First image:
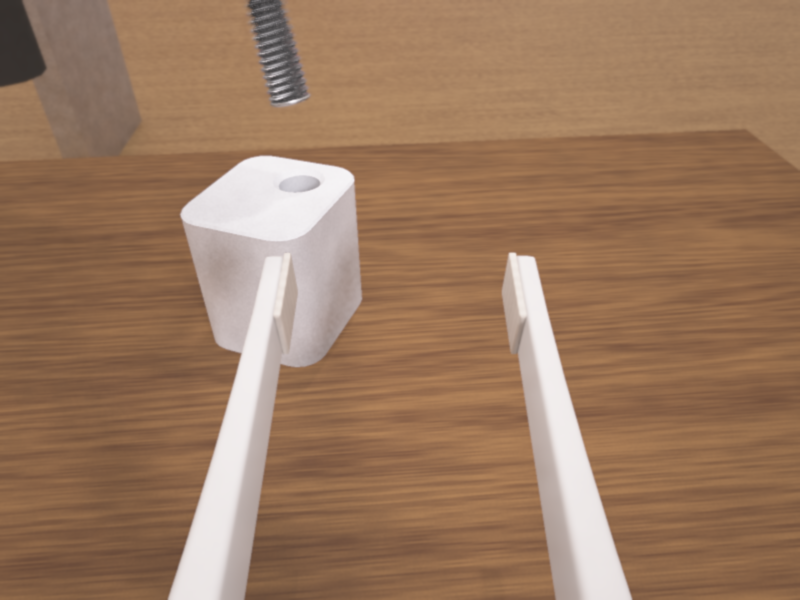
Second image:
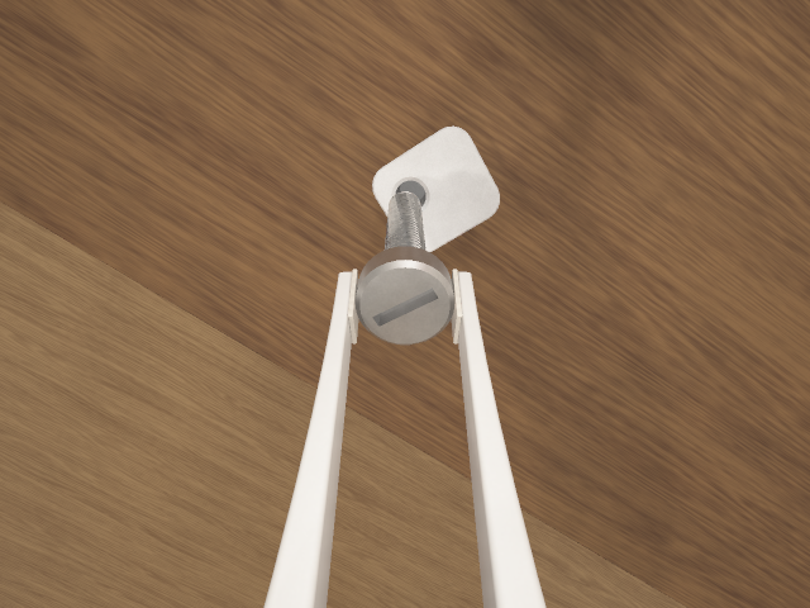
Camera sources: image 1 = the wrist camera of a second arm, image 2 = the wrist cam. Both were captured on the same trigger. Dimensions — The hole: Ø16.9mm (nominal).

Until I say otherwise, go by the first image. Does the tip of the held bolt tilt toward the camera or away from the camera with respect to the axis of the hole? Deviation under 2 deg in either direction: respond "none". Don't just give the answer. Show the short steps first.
If it were straight, the held bolt would be seen about 70° from end-on
It's seen about 80° from end-on
Its tail end leans 80 - 70 = 10° away from the camera, so its tip points toward the camera
So: Toward
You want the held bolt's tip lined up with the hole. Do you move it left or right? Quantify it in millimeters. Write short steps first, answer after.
Tip at (290, 101), hole at (299, 180)
Gap along the axis ≈ 31.5 mm
Pushed straight in, it lands at (300, 177)
Its miss has a component of 1.7 px right
Scale that way ≈ 2.49 px/mm
Offset = 1.7 / 2.49 = 0.7 mm
So: Left, 0.7 mm
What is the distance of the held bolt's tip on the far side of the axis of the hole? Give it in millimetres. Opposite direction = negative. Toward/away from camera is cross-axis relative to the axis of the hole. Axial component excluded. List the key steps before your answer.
Tip at (290, 101), hole at (299, 180)
Gap along the axis ≈ 31.5 mm
Pushed straight in, it lands at (300, 177)
Its miss has a component of 2.6 px away from the camera
Scale that way ≈ 1.13 px/mm
Offset = 2.6 / 1.13 = 2.3 mm
So: 2.3
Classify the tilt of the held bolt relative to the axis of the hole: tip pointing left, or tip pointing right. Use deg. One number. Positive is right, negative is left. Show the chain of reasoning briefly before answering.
Tip at (290, 101)
30 mm back along its center line: (267, 14)
If it were straight, that would be at (279, 15)
The difference has a component of 11.8 px left
At about 2.91 px/mm, that's 11.8 / 2.91 = 4.1 mm
Its tail end leans asin(4.1 / 30) = 8° that way, so its tip points right
So: 8
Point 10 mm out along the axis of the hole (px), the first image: (296, 157)
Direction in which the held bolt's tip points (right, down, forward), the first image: [0.18, 0.85, 0.49]
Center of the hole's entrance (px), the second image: (410, 196)
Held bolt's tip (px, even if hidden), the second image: (404, 206)
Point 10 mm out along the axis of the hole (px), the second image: (409, 198)
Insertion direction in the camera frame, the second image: [0.04, -0.32, 0.94]
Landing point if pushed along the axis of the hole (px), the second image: (407, 200)
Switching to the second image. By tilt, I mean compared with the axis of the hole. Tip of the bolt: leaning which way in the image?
Left
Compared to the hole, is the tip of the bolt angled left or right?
Left.
